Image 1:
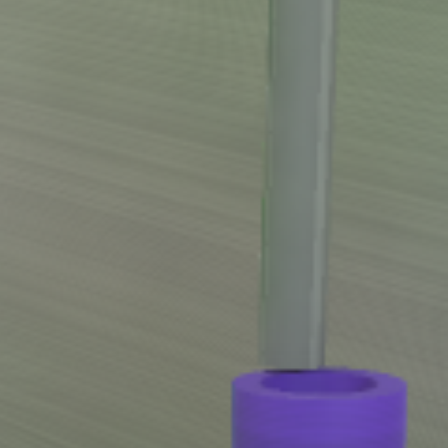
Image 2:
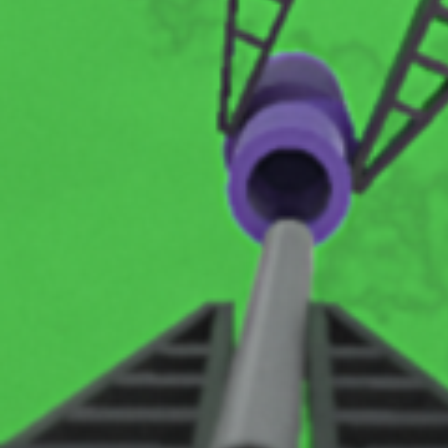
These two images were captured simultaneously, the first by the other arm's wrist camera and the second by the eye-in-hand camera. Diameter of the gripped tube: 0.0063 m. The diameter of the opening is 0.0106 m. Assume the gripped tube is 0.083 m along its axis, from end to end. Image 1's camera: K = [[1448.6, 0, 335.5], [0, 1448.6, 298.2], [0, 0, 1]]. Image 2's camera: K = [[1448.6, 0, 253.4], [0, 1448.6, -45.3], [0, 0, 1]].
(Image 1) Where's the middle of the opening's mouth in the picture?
(319, 382)
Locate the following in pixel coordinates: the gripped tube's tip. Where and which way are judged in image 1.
(290, 363)
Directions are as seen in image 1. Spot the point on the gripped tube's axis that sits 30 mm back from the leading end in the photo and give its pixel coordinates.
(302, 34)
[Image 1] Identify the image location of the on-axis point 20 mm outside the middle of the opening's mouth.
(322, 154)
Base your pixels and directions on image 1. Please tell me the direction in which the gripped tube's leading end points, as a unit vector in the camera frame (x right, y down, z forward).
[-0.04, 0.99, 0.13]
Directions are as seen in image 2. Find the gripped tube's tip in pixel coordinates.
(288, 245)
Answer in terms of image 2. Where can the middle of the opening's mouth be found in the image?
(289, 189)
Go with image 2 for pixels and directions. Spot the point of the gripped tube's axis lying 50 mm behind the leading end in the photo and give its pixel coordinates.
(271, 353)
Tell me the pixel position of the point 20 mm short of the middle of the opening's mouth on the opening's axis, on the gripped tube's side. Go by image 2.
(287, 218)
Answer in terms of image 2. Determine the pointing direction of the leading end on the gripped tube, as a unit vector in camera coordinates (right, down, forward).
[0.06, 0.01, 1.00]
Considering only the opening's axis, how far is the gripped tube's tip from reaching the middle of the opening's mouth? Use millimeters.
0.5 mm
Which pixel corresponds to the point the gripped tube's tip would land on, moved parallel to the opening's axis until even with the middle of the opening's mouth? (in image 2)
(288, 245)
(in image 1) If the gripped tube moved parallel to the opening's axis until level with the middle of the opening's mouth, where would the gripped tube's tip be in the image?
(290, 369)
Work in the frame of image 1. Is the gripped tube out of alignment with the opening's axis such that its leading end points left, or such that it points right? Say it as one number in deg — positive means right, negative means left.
-1
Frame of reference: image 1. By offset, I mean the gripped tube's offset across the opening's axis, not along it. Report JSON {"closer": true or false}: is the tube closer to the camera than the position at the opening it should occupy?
{"closer": false}
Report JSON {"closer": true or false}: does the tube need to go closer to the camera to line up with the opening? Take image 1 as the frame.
{"closer": true}
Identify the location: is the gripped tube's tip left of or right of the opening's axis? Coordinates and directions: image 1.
left
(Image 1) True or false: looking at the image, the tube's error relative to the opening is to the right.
False
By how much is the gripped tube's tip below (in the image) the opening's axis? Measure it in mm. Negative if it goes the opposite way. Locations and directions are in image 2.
6.8
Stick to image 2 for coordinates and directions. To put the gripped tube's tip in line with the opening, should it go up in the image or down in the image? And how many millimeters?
up, 6.8 mm
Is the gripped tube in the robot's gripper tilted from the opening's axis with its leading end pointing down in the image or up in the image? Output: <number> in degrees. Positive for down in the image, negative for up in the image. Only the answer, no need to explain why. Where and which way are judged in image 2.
0
